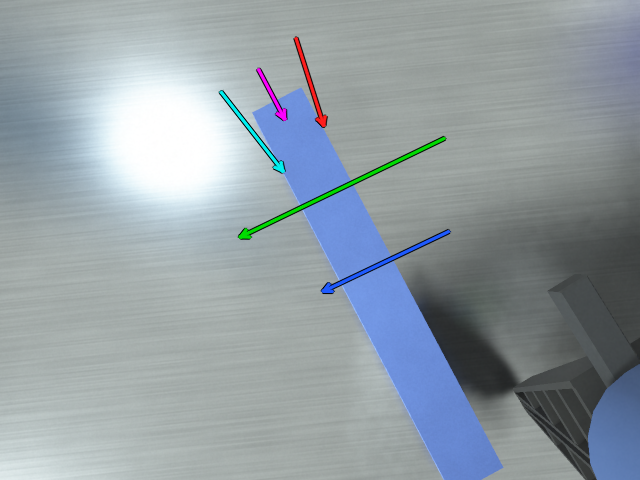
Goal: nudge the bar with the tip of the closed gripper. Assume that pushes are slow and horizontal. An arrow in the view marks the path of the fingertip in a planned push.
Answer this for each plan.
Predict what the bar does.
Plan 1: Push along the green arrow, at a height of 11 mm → It slides, and turns counterclockwise by about 35° (seen from above).
